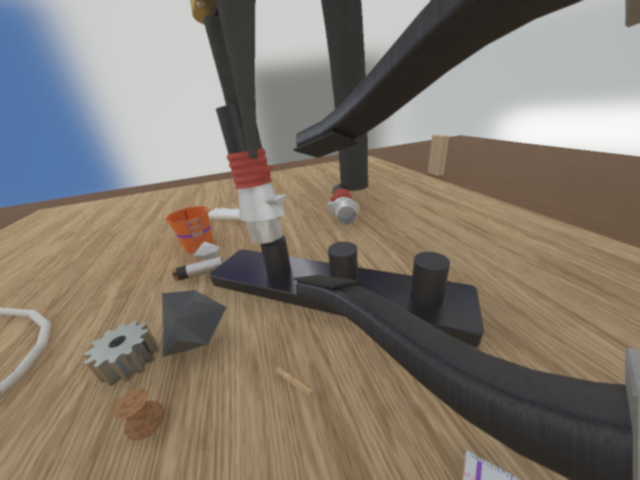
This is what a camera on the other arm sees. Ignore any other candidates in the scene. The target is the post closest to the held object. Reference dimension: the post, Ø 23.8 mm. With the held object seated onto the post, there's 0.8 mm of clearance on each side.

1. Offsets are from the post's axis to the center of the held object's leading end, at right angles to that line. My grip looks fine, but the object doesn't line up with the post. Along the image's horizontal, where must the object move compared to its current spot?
To the right of it.

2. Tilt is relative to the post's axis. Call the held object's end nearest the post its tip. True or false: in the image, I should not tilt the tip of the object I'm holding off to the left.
False

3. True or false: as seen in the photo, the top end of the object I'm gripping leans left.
True

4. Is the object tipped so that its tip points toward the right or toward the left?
Its tip points toward the right.

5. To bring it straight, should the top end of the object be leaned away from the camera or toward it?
Lean it 6 degrees toward the camera.
